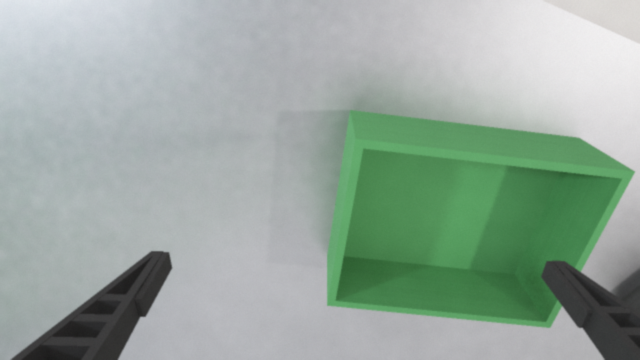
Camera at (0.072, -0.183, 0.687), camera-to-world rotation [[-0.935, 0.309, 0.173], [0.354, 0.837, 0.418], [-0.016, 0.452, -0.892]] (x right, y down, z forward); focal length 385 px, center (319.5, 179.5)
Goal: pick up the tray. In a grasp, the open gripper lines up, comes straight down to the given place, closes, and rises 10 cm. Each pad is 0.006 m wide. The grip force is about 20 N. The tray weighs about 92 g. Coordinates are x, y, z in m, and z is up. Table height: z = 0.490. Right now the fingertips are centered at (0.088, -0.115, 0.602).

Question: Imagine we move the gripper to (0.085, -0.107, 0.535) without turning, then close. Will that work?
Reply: No.

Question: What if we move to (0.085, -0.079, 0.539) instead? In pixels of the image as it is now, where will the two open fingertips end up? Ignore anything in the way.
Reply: (267, 230) and (490, 235)
